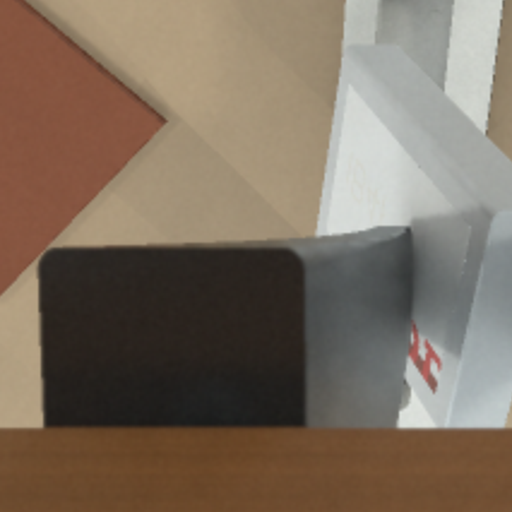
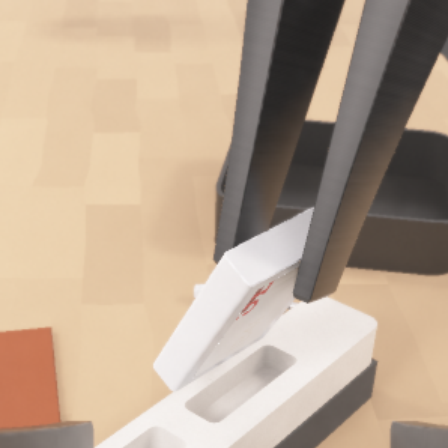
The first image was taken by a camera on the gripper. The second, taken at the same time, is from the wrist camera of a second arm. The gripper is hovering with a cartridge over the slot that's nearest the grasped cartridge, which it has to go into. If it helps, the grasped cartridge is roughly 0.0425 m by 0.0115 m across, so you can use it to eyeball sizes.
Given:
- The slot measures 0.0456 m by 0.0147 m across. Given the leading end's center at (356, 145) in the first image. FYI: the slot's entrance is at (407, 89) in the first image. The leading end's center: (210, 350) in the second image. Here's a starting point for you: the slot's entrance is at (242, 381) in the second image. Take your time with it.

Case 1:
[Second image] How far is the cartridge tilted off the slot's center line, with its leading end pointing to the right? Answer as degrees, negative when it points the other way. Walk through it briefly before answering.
Leading end at (210, 350)
50 mm back along its center line: (275, 262)
If it were straight, that would be at (213, 210)
The difference has a component of 63.1 px to the right
At about 3.56 px/mm, that's 63.1 / 3.56 = 17.7 mm
Its tail end leans asin(17.7 / 50) = 21° that way, so its leading end points to the left
Final answer: -21
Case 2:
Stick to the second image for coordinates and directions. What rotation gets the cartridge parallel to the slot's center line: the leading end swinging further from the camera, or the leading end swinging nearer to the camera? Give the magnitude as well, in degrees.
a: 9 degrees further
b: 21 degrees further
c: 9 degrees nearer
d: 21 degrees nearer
d
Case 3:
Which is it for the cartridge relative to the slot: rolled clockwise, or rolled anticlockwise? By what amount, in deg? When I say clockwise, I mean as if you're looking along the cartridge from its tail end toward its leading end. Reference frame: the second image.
clockwise, 4 degrees
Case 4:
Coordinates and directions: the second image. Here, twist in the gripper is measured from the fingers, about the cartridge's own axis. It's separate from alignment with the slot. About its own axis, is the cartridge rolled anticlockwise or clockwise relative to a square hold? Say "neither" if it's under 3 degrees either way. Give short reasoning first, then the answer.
Across its leading end, its midline runs from (199, 336) to (221, 364)
Square in the fingers, that would run from (197, 338) to (223, 362)
So it's rolled about 12° clockwise
Final answer: clockwise
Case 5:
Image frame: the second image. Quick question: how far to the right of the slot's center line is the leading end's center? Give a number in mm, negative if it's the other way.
-10.9
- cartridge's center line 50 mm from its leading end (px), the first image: (470, 291)
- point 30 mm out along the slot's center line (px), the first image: (390, 152)
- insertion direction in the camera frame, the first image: [0.05, -0.43, 0.90]
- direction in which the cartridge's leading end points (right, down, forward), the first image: [-0.44, -0.48, 0.76]
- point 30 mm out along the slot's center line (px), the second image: (246, 306)
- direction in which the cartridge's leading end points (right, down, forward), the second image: [-0.39, 0.46, 0.80]
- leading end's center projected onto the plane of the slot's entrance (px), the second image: (209, 382)
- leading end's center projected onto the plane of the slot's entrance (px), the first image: (365, 118)
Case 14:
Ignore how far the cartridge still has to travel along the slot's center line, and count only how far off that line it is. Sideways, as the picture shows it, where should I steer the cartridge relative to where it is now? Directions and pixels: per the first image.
Further right
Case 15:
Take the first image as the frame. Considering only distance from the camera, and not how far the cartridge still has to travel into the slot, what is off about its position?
It is too far from the camera
